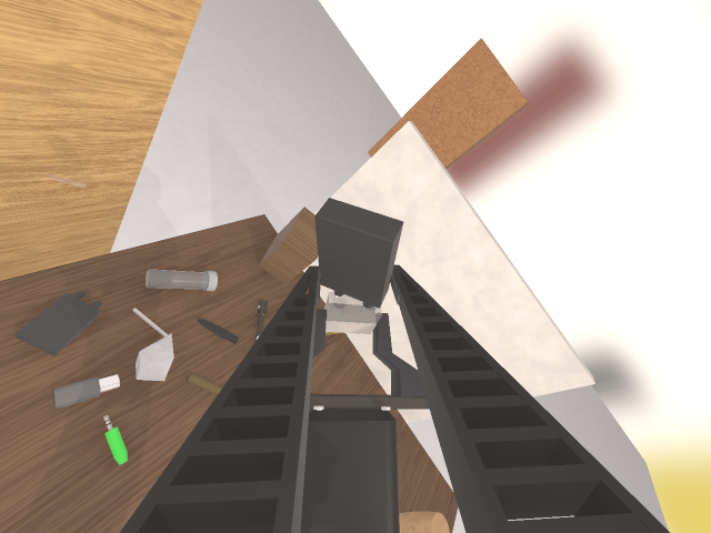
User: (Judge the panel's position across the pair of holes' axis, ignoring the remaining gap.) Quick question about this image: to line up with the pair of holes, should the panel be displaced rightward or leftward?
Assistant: It should be displaced rightward.
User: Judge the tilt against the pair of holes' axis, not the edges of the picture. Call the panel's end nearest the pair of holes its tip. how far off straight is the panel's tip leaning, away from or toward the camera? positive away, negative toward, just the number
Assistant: +3.7°
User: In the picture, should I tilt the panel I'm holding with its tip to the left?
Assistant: Yes
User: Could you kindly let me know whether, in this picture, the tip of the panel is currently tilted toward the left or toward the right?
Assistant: The tip is tilted toward the right.
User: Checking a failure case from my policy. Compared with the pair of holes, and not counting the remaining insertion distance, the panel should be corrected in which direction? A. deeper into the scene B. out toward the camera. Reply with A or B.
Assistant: B
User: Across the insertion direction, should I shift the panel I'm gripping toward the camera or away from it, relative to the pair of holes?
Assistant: I should shift it toward the camera.
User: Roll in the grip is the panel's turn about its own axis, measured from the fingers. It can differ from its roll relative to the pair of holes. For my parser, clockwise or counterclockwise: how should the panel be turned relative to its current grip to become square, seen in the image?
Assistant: counterclockwise
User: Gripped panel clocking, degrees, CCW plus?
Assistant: -26.9°
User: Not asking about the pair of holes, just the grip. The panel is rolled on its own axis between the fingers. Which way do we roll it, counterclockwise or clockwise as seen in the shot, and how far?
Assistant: Counterclockwise, 26.9°
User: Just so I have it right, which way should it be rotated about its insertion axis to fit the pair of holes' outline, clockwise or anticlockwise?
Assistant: Anticlockwise
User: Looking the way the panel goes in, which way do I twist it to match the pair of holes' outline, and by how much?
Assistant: Counterclockwise, 26.9°
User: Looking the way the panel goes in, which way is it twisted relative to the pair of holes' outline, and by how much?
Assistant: Clockwise, 26.9°
